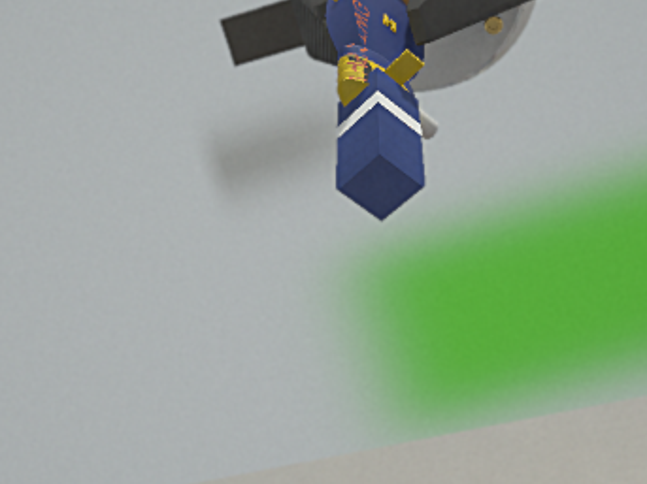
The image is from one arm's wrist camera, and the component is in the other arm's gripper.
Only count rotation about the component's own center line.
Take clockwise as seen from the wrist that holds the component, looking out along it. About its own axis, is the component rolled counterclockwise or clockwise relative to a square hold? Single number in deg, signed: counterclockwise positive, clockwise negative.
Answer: -29.7
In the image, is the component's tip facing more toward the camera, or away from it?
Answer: toward
